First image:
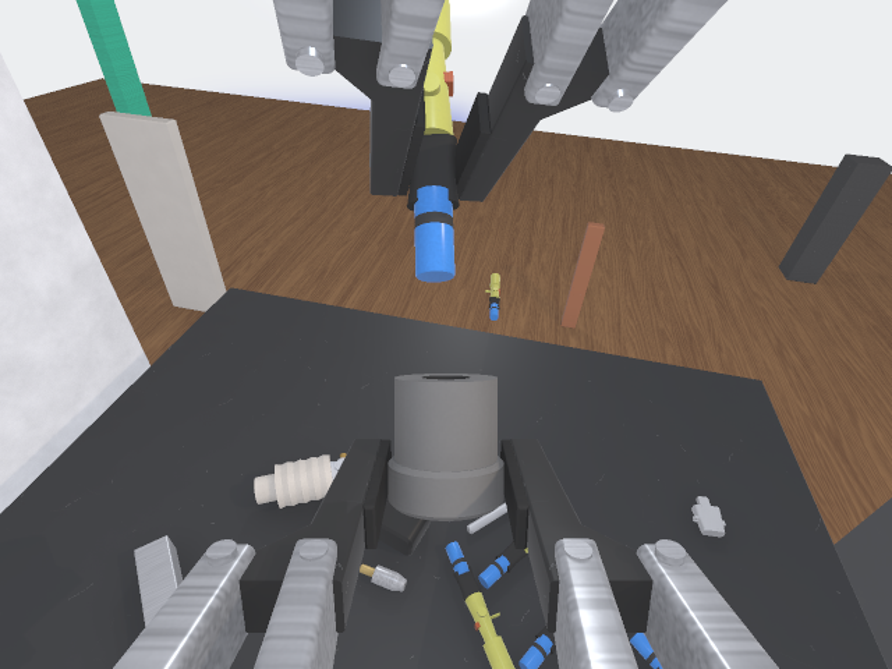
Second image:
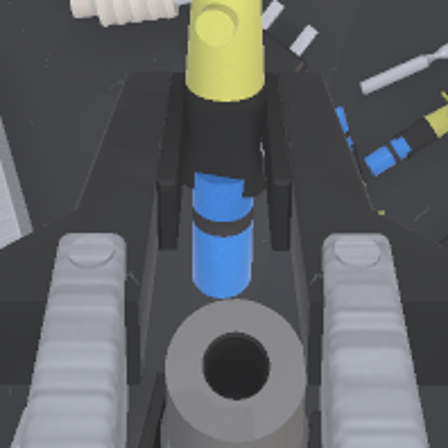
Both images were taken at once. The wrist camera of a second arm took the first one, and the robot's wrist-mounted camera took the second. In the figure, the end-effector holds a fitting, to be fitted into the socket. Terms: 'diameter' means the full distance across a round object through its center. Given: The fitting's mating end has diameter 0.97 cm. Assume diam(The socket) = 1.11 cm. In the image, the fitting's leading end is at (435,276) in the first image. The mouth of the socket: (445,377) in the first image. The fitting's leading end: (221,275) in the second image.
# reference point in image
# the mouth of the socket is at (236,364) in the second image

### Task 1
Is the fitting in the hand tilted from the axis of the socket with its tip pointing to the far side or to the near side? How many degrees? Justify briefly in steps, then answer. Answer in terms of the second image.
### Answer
If it were straight, the fitting would be seen about 36° from end-on
It's seen about 46° from end-on
Its rear end leans 46 - 36 = 10° to the far side, so its tip points to the near side
Final answer: Near side, 10°

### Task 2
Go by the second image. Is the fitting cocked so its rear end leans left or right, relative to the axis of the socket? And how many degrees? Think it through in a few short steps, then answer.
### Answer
Tip at (221,275)
30 mm back along its center line: (224,117)
If it were straight, that would be at (222,141)
The difference has a component of 1.1 px right
At about 6.74 px/mm, that's 1.1 / 6.74 = 0.2 mm
Its rear end leans asin(0.2 / 30) = 0° that way
Final answer: 0°
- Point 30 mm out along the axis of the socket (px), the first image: (445,256)
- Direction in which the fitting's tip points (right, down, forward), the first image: [0.03, 0.98, -0.18]
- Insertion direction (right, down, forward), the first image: [0.00, 1.00, -0.01]
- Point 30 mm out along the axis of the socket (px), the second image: (238,253)
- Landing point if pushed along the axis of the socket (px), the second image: (220,365)
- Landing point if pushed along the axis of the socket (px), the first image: (435,377)
